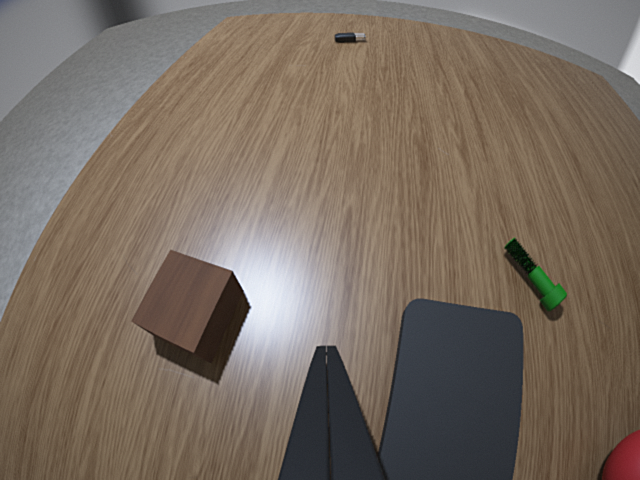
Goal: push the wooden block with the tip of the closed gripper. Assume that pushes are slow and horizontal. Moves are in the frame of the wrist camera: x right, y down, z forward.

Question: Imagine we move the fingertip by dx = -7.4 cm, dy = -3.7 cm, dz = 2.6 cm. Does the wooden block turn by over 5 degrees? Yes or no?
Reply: Yes
